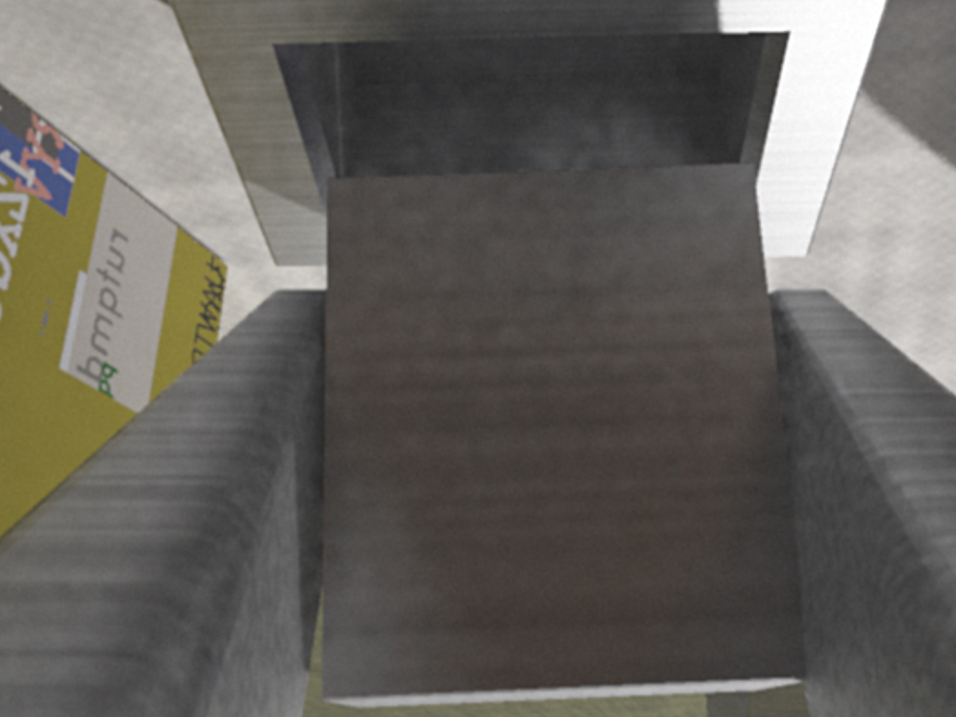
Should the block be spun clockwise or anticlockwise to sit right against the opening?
anticlockwise
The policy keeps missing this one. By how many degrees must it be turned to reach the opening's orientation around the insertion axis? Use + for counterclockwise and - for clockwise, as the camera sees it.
2°
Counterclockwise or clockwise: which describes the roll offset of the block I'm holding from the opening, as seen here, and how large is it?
Clockwise, 2°.
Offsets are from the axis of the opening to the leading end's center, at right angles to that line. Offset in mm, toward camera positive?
-4.0 mm
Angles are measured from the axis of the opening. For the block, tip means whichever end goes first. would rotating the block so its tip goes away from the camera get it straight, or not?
yes
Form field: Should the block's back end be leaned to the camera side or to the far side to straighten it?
The back end should be leaned 11° to the camera side.
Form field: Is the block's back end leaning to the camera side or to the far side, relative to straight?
The back end leans 11° to the far side.
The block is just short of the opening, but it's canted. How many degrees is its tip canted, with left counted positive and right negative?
+2°
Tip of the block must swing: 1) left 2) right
2
